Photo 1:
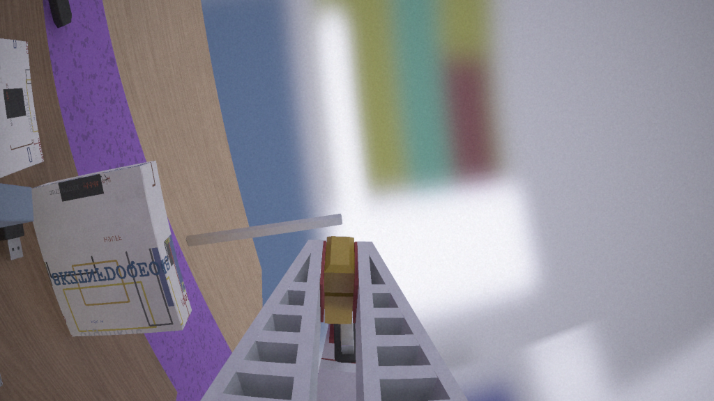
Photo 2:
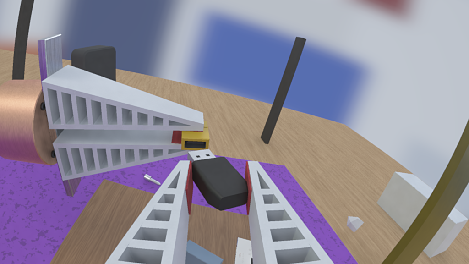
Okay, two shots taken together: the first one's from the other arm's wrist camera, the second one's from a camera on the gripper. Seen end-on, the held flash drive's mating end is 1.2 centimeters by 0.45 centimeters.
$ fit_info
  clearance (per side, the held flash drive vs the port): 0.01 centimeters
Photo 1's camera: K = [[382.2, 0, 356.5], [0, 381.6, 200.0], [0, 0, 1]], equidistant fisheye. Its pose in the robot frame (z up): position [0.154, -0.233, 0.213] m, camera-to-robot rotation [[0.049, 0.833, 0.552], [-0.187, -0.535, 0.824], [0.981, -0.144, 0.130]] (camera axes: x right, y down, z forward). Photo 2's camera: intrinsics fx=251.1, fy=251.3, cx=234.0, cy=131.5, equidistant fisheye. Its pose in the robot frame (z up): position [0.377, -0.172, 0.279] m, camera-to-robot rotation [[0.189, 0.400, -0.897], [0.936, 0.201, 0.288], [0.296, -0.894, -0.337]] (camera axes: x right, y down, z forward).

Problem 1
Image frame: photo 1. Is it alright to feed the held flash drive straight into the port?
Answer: No. Swing the held flash drive's rear end 20° towards the camera, pivoting on its leading end. Twist it 2° counterclockwise, as seen from its rear end. Move the held flash drive 0.31 cm left and 0.10 cm towards the camera. Then slide it straight in.

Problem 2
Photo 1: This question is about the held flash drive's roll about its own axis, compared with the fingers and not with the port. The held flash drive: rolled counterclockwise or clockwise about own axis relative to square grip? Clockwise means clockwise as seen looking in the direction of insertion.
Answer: Clockwise
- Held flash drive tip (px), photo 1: (346, 329)
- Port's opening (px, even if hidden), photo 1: (338, 306)
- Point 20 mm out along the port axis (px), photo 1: (337, 342)
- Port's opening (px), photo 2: (195, 144)
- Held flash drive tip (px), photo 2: (198, 153)
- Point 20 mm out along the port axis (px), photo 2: (196, 165)
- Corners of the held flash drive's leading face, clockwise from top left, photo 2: (187, 151), (209, 148), (208, 156), (187, 159)
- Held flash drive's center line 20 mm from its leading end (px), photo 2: (215, 176)
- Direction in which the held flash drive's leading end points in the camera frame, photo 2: [-0.49, -0.44, 0.75]
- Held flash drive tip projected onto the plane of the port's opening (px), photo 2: (197, 140)
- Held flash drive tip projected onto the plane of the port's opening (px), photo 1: (348, 304)

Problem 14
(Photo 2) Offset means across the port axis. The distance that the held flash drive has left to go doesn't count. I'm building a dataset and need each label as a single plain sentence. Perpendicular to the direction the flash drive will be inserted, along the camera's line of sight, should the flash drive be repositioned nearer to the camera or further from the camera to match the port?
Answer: It should be repositioned further from the camera.

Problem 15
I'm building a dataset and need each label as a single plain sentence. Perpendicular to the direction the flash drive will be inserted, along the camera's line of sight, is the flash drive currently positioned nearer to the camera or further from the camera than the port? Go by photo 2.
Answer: It is positioned nearer to the camera.
